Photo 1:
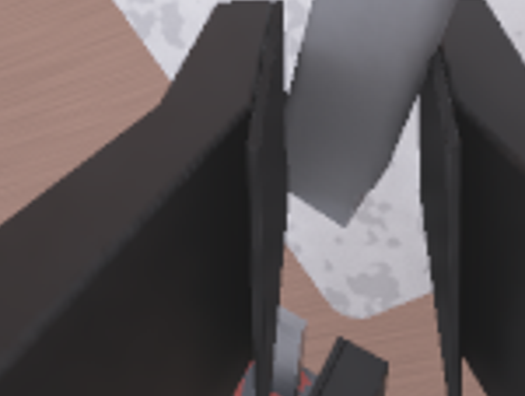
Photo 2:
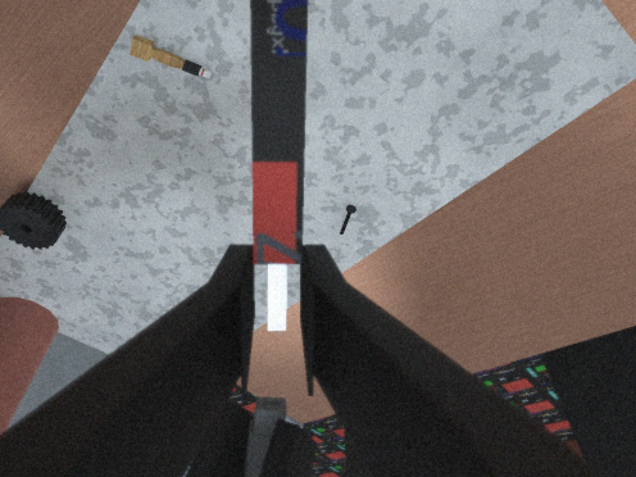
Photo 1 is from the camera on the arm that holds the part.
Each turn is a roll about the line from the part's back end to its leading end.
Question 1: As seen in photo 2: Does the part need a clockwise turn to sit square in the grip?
yes

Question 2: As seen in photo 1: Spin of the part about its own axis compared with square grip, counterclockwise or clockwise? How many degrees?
clockwise, 31°

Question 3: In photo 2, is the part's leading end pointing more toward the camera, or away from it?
toward

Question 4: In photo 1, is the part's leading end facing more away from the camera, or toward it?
away
